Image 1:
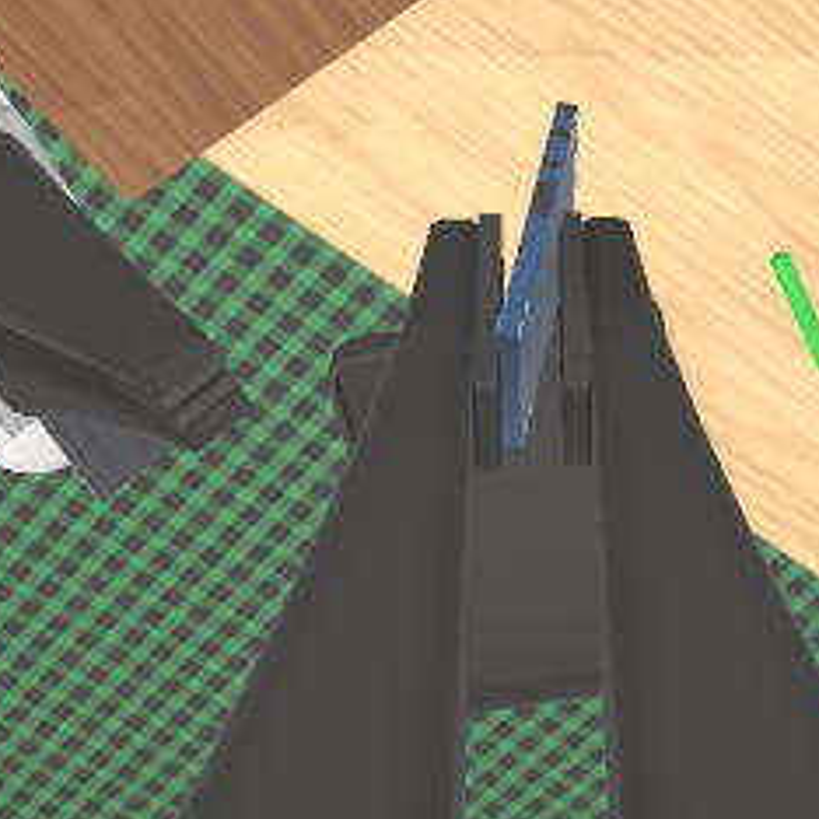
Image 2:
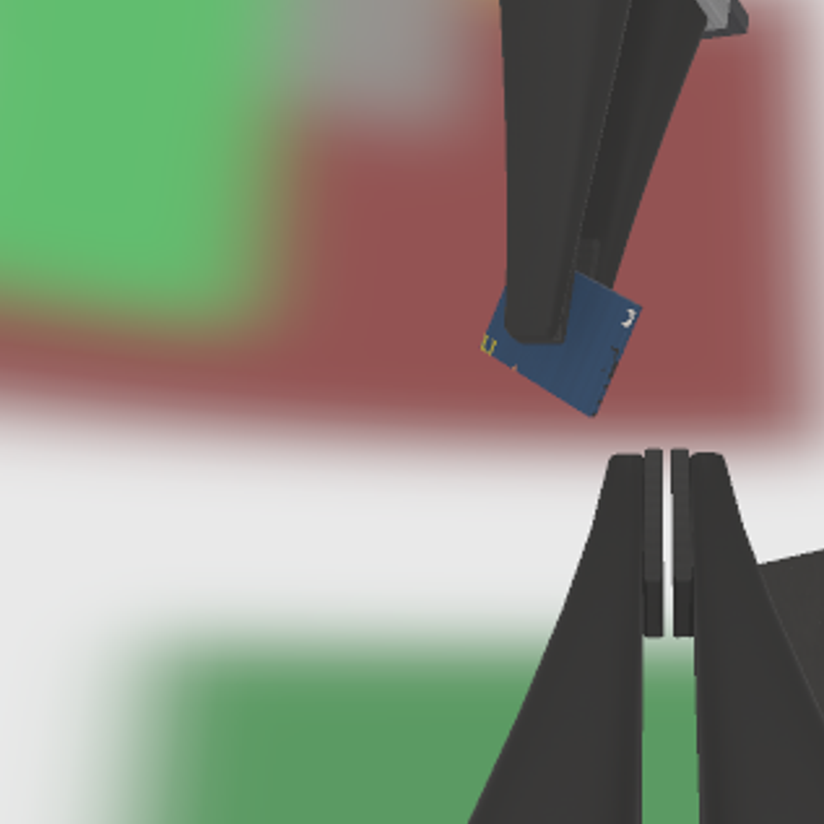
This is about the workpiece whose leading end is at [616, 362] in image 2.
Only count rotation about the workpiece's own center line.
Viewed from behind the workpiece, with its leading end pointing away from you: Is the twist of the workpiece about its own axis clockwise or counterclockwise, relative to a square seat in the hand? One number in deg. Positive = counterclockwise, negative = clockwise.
-14

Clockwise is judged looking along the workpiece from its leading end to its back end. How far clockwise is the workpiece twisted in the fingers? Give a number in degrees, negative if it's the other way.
-14

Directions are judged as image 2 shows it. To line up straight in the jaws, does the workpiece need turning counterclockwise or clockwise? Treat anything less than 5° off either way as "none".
clockwise

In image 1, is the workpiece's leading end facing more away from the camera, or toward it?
away
